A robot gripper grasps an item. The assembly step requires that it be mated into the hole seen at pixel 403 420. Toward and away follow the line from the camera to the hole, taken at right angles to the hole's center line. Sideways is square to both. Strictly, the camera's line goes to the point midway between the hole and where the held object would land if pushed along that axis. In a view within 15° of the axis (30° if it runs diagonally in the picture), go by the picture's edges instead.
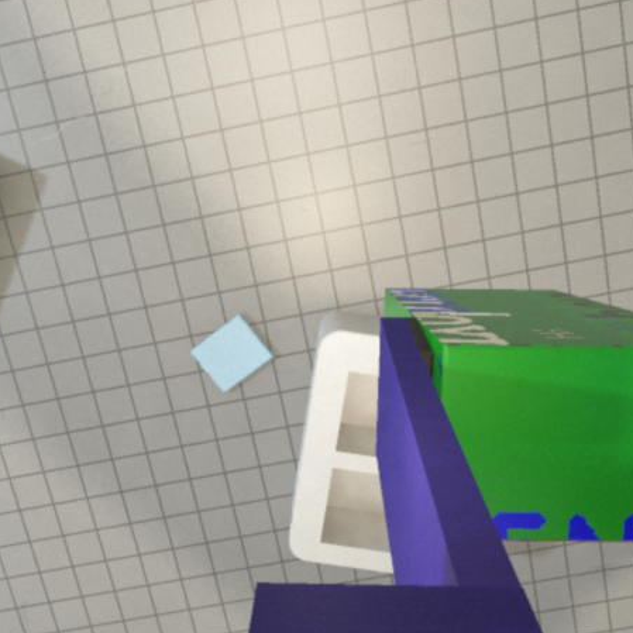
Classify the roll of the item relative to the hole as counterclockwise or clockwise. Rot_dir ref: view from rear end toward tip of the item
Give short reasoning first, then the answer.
Across its tip, its midline runs from (464,394) to (468,291)
Matched to the hole, that would run from (457,393) to (476,291)
So it's rolled about 8° counterclockwise
So: Counterclockwise

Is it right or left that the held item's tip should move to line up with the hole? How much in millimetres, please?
22.8 mm left

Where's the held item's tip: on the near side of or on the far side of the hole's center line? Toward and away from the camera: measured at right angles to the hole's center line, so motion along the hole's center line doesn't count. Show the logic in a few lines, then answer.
Tip at (466,343), hole at (403,420)
Gap along the axis ≈ 55.2 mm
Pushed straight in, it lands at (428,298)
Its miss has a component of 99.0 px to the near side
Scale that way ≈ 3.21 px/mm
Offset = 99.0 / 3.21 = 30.8 mm
So: Near side

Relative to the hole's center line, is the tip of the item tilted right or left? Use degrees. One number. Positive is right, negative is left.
-2

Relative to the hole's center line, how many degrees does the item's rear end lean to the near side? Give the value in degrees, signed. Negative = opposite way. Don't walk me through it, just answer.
+3
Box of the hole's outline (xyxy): [335, 370, 474, 469]
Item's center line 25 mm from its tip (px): (496,366)
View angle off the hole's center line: 21 deg
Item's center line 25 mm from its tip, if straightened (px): (494,375)
